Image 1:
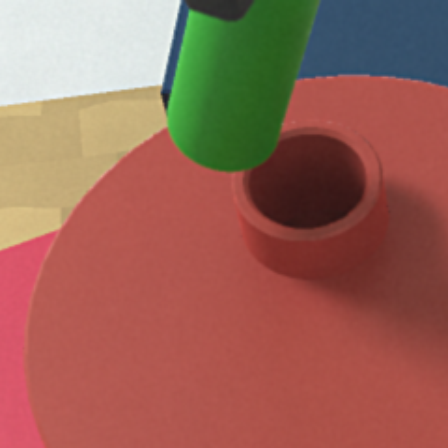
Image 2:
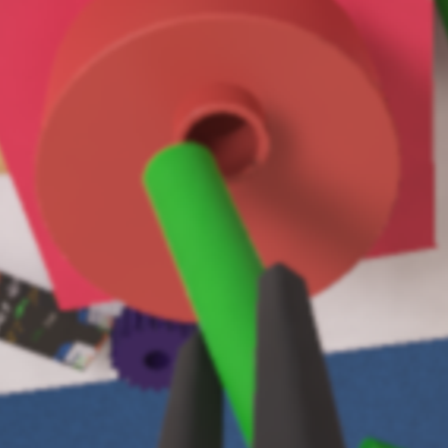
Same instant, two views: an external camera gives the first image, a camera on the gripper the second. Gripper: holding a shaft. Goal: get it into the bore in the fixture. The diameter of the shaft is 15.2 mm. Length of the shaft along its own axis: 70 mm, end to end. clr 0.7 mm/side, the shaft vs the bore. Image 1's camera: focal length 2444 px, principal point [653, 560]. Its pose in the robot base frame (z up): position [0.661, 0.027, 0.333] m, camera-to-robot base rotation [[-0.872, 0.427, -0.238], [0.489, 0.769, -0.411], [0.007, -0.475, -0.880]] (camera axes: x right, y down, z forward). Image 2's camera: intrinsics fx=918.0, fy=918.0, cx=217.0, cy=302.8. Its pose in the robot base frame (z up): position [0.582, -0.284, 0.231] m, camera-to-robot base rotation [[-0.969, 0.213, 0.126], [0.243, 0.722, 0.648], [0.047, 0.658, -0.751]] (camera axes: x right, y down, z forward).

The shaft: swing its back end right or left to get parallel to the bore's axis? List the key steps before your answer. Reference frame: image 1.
Tip at [222, 129]
20 mm back along its center line: [244, 44]
If it were straight, that would be at [199, 30]
The difference has a component of 41.5 px right
At about 7.87 px/mm, that's 41.5 / 7.87 = 5.3 mm
Its back end leans asin(5.3 / 20) = 15° that way, so its tip points left
Answer: Left
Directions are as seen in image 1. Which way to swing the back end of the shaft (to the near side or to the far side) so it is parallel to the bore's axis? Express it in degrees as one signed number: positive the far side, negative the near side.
8
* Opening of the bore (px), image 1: [307, 177]
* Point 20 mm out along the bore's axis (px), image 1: [289, 85]
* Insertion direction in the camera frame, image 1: [-0.01, 0.48, 0.88]
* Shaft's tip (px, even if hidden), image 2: [177, 168]
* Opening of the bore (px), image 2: [222, 147]
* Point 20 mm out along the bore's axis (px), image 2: [227, 199]
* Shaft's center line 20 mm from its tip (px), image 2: [205, 234]
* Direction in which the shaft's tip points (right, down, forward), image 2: [-0.31, -0.73, 0.61]
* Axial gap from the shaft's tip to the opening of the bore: 11.4 mm
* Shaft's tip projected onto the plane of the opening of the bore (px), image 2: [176, 139]
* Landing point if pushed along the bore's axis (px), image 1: [234, 180]
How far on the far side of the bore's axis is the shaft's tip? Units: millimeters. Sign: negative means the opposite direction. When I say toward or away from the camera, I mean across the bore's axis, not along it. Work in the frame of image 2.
-2.6
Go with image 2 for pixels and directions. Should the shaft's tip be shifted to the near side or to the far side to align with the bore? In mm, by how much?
Far side, 2.6 mm
